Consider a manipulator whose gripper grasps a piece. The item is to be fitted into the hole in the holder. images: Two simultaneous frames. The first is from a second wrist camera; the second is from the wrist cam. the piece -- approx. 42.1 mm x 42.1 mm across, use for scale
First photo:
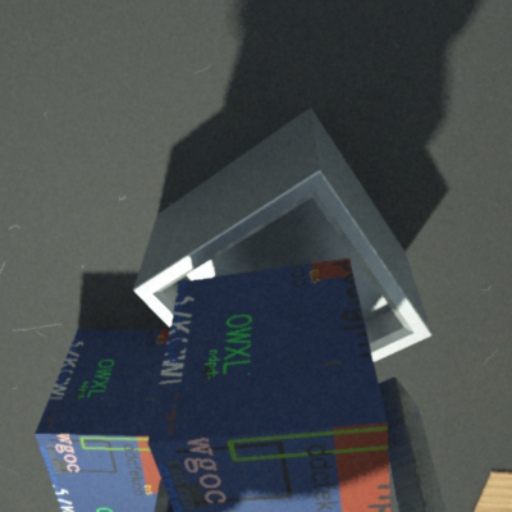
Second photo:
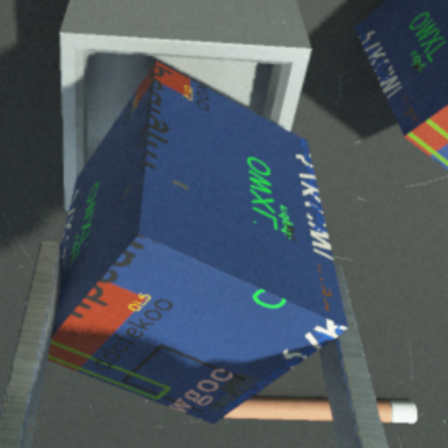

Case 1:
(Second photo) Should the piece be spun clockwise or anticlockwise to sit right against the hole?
anticlockwise

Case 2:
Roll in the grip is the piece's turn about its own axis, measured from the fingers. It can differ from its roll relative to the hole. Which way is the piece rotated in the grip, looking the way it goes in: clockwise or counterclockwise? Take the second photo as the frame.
clockwise

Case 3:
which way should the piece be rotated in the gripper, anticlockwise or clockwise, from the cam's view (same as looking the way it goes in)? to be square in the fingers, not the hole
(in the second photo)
anticlockwise

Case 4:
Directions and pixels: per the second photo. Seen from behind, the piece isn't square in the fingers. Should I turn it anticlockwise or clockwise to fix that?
anticlockwise

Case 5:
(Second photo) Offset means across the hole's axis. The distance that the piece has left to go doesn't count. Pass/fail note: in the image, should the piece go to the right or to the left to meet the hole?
To the left
